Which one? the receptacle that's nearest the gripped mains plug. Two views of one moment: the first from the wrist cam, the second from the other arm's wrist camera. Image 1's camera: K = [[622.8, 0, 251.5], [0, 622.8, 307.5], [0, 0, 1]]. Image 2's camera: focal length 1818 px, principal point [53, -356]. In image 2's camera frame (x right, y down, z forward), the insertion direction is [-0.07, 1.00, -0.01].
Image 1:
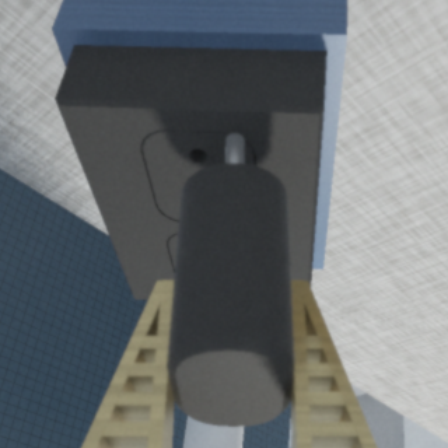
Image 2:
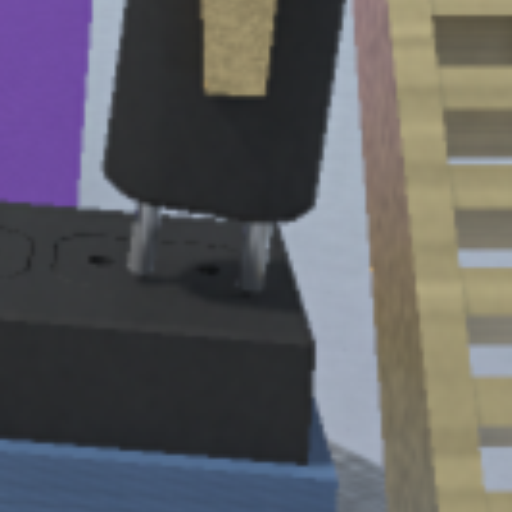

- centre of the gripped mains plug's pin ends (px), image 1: [236, 168]
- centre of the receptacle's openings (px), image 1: [202, 182]
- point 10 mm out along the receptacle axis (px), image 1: [197, 211]
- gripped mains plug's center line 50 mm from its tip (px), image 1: [232, 339]
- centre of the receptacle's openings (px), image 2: [154, 265]
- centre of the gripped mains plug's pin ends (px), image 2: [194, 280]
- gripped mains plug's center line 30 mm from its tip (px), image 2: [218, 113]
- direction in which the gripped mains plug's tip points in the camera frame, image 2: [-0.13, 0.99, 0.08]
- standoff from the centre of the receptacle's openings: 0.9 mm
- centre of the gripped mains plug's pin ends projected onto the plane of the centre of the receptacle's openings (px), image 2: [194, 285]
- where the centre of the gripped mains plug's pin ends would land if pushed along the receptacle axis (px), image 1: [236, 165]
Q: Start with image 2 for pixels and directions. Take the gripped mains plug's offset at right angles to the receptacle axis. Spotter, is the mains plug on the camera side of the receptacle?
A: Yes
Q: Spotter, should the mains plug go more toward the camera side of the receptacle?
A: No
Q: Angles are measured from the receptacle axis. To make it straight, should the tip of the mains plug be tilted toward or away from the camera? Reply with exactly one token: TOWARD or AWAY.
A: TOWARD
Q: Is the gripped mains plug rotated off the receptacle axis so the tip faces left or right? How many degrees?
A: left, 4°
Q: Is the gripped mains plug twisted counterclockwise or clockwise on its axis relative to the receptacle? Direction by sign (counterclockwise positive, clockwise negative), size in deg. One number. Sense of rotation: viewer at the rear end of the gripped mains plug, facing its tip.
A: -2
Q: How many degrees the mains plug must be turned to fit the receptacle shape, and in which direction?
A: 2° counterclockwise
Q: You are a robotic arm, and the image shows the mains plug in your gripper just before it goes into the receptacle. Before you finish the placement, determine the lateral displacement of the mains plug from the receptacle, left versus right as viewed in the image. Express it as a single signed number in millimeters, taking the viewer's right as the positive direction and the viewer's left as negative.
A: +7.1 mm
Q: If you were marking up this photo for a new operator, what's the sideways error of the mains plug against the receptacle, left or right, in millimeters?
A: Right, 7.1 mm
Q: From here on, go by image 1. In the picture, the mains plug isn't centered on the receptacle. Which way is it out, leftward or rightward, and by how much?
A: Rightward, 7.9 mm
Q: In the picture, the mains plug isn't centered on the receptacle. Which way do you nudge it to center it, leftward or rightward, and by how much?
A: Leftward, 7.9 mm
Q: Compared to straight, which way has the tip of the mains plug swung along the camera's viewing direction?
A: Away from the camera
